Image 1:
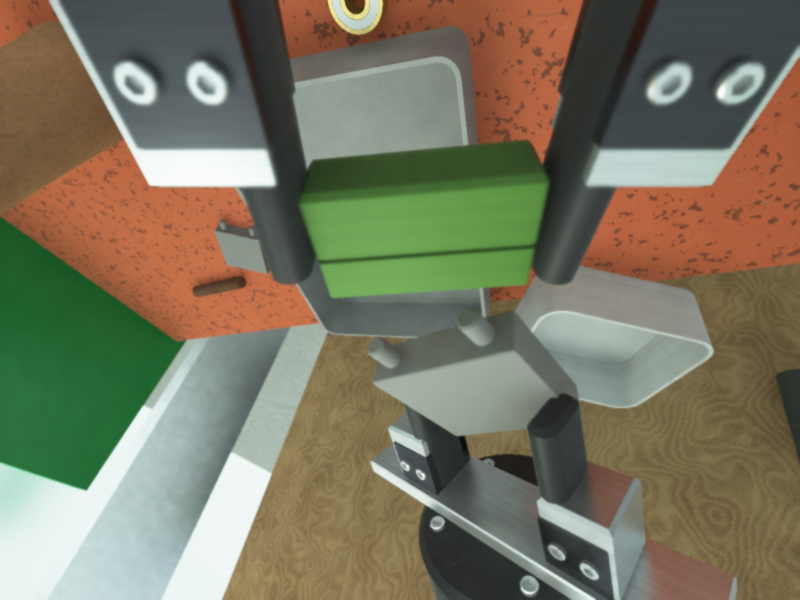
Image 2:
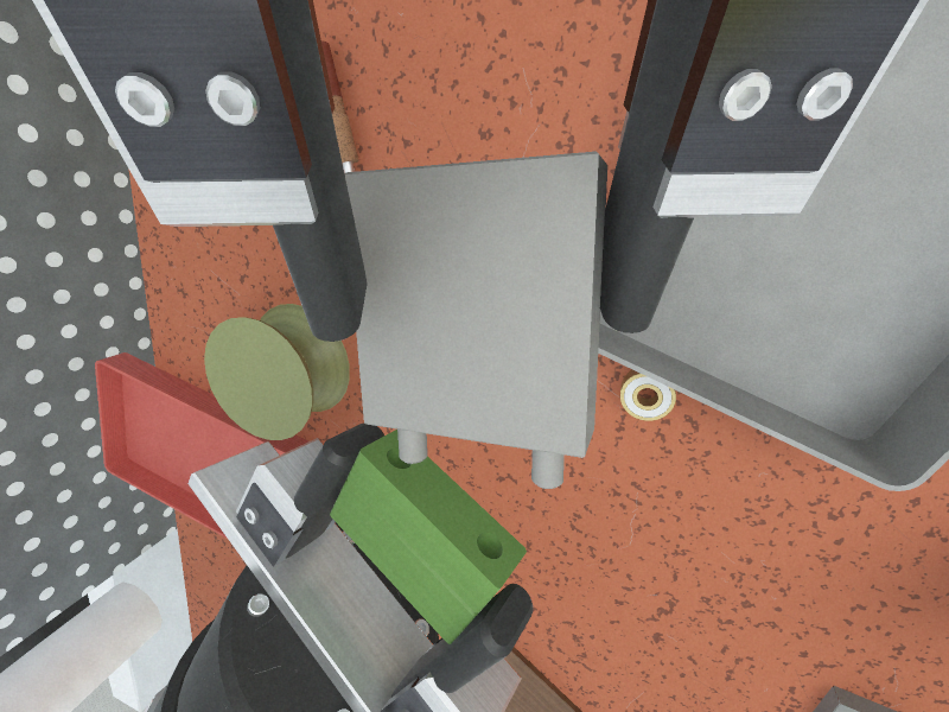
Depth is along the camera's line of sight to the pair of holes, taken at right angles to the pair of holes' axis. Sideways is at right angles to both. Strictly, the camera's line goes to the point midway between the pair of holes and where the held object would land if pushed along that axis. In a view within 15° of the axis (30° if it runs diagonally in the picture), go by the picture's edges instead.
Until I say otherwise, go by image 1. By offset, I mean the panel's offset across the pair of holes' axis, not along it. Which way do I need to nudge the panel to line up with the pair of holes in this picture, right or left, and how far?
Right, 3.3 mm
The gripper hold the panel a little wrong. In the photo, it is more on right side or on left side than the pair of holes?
Left side
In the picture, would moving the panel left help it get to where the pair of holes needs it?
No
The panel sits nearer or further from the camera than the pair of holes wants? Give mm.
Nearer, 4.5 mm.
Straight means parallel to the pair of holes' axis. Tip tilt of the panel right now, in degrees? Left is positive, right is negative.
+32°
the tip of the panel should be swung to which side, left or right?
right
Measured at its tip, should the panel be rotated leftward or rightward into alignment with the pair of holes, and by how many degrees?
Rightward, 32°
